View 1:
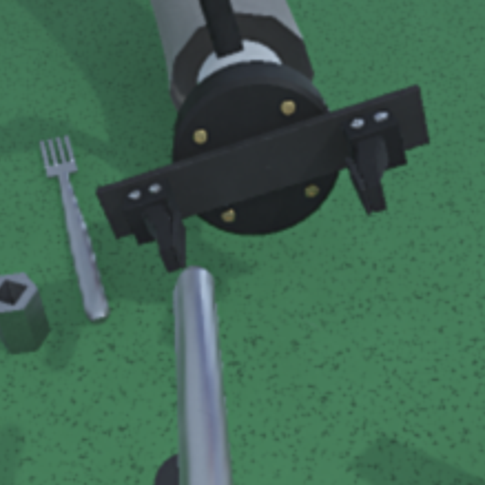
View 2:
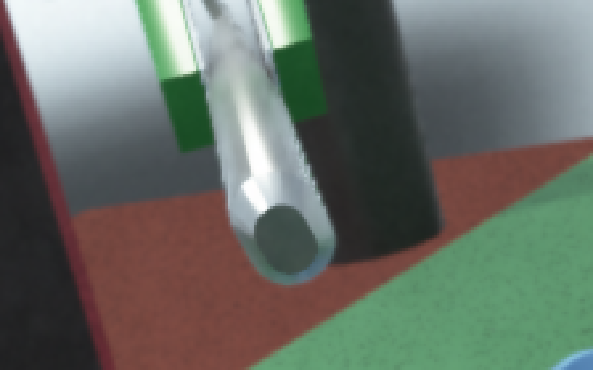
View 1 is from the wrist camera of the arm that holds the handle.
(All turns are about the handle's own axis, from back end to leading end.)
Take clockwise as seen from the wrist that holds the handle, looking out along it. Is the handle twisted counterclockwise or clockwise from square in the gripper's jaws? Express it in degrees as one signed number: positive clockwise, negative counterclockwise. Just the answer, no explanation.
15

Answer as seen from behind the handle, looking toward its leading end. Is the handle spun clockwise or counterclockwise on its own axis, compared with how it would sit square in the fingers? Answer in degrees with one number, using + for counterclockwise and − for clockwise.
-15

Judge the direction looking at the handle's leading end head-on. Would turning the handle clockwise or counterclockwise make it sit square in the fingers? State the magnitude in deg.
15° clockwise

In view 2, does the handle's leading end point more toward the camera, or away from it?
toward

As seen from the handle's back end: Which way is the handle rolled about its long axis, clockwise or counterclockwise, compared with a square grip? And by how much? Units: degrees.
15° clockwise
